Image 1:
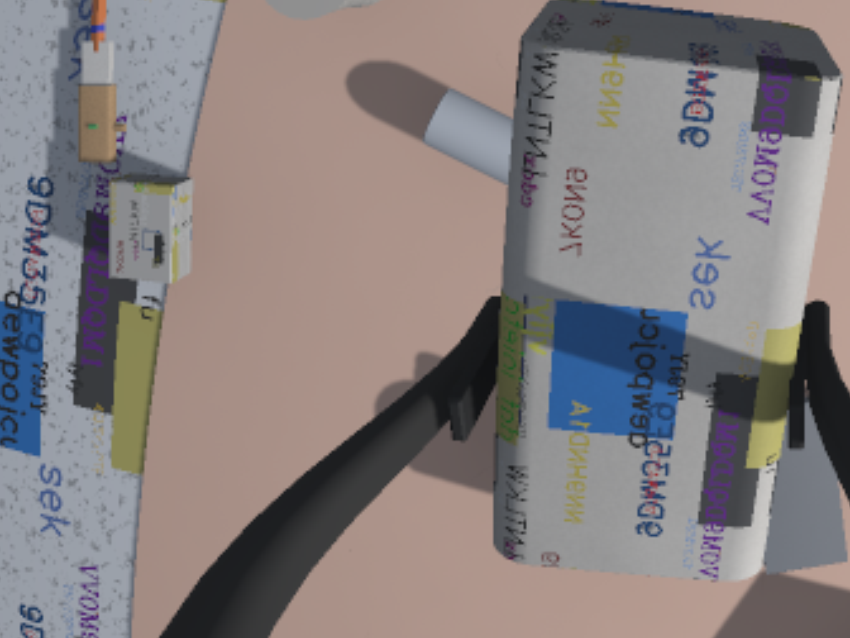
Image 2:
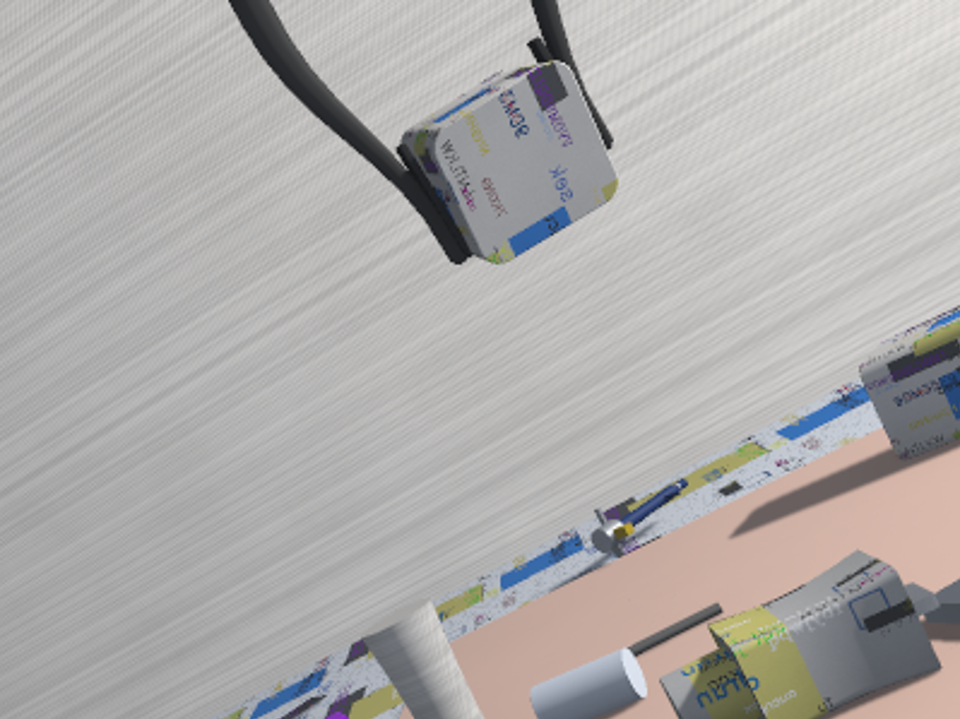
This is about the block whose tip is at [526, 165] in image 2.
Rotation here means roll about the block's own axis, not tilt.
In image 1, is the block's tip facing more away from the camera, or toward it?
away
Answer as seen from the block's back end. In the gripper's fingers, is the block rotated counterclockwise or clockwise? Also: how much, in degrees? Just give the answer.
counterclockwise, 6°
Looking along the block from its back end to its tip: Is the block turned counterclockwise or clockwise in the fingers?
counterclockwise
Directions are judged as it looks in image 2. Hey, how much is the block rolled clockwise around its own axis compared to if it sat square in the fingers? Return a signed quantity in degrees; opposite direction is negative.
+6
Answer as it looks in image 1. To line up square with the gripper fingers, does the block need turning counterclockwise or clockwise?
clockwise
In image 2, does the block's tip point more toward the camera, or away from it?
toward
